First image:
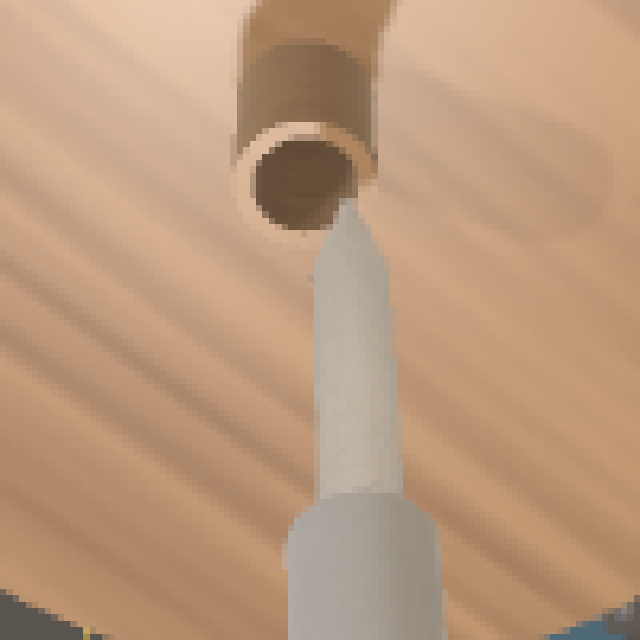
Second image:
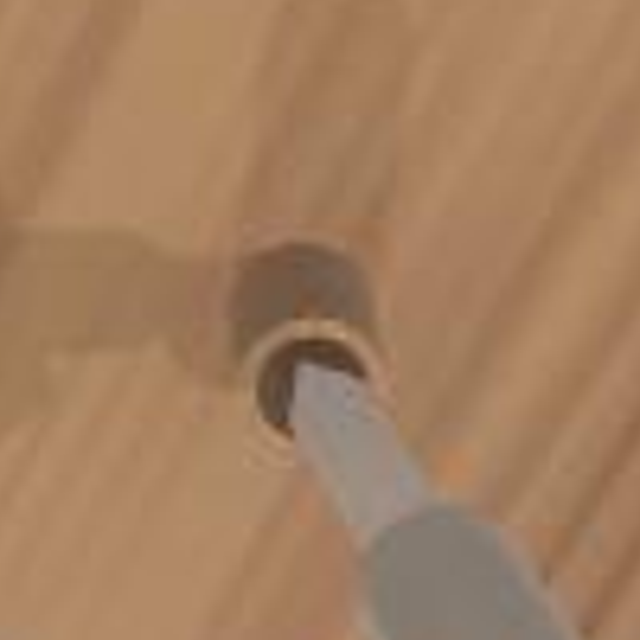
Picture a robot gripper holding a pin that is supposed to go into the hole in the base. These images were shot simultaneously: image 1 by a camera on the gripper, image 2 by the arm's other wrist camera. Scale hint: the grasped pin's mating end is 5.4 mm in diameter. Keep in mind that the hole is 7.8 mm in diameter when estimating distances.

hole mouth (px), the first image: (305, 185)
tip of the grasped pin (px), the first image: (347, 202)
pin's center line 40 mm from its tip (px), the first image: (366, 619)
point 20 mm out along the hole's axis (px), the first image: (306, 328)
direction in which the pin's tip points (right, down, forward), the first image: [0.02, -0.66, 0.75]
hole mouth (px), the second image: (312, 389)
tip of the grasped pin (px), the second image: (303, 367)
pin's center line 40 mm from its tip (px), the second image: (466, 628)
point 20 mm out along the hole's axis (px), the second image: (332, 524)
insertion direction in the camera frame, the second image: [-0.19, -0.37, 0.91]
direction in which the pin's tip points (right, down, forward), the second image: [-0.35, -0.32, 0.88]
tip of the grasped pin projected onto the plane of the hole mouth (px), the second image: (301, 350)
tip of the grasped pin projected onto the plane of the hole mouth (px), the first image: (346, 184)
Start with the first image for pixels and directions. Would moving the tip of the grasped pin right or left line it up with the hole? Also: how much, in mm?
left, 3 mm
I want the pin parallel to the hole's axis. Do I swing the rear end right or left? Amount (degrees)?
0°
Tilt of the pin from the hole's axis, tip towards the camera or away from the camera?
towards
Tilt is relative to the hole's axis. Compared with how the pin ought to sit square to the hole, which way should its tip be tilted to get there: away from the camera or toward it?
Away from the camera
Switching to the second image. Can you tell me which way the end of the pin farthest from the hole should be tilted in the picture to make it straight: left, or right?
Left
